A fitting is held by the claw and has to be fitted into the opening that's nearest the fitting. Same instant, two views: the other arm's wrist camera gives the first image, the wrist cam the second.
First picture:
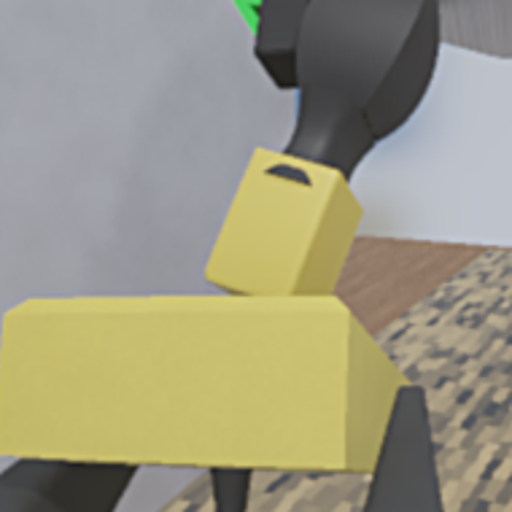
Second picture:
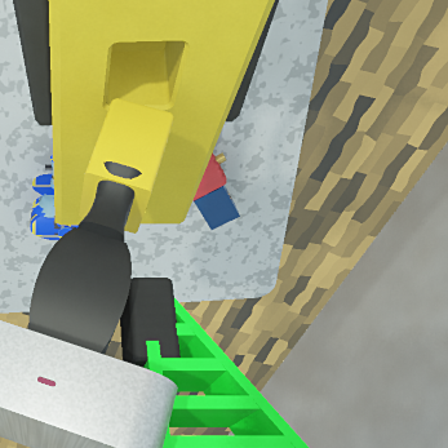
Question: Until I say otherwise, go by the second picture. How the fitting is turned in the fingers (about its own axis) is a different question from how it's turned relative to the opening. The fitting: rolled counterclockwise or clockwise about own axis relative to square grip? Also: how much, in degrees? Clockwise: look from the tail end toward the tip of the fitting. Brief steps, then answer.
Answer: Across its tip, its midline runs from (109, 123) to (165, 139)
Square in the fingers, that would run from (109, 123) to (165, 139)
So it's rolled about 0°
Final answer: 0°
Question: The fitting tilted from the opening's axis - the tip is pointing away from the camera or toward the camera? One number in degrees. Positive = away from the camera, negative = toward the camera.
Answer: 4
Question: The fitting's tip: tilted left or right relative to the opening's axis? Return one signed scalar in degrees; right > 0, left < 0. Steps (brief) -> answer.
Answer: Tip at (137, 131)
50 mm back along its center line: (62, 354)
If it were straight, that would be at (153, 369)
The difference has a component of 89.3 px left
At about 5.74 px/mm, that's 89.3 / 5.74 = 15.6 mm
Its tail end leans asin(15.6 / 50) = 18° that way, so its tip points right
Final answer: 18
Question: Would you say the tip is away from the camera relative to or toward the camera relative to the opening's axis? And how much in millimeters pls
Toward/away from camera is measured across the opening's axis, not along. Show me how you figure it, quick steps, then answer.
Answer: The second picture: tip at (137, 131), opening at (143, 78)
The first picture: tip at (262, 305), opening at (237, 331)
Let g be the gap along the axis, d the offset away from the second picture's camera, and s the offset to the right in the second picture
s ≈ -1.9 mm
In the second picture it looks 10.1 mm out along the axis: 0.76 g + 0.65 d + 0.01 s = 10.1
In the first picture it looks 3.7 mm out along the axis: 0.99 g - 0.16 d - 0.02 s = 3.7
Solving: g = 5.2 mm, d = 9.5 mm
Final answer: 9.5 mm away
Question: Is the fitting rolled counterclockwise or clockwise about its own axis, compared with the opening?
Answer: Clockwise
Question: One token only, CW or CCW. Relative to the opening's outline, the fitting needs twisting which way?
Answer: CCW
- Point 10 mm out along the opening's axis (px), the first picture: (243, 252)
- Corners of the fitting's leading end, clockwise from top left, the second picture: (114, 97), (174, 113), (157, 161), (105, 146)
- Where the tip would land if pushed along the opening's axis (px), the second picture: (135, 110)
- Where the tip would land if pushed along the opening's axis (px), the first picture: (260, 343)
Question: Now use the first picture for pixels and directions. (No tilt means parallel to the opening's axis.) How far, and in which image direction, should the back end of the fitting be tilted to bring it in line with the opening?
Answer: 17° to the left
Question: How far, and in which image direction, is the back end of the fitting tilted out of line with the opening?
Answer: 17° to the right
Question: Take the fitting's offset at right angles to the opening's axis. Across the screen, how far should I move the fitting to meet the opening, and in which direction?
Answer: 3.1 mm to the left
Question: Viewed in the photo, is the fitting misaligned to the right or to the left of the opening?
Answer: Right
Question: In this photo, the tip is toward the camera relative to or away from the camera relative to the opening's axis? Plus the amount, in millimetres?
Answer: 9.1 mm away
